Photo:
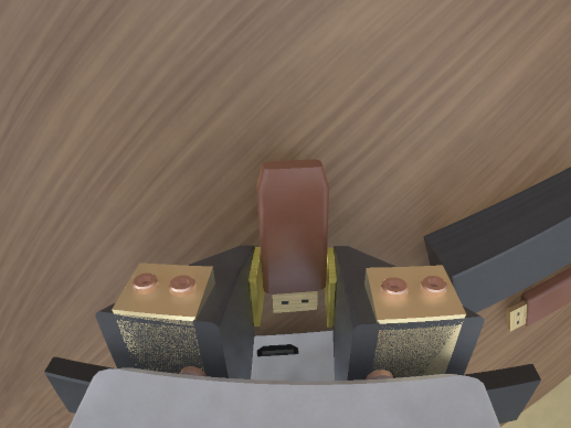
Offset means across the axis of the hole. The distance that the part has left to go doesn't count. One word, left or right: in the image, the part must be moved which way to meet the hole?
left
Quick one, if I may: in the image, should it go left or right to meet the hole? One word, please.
left
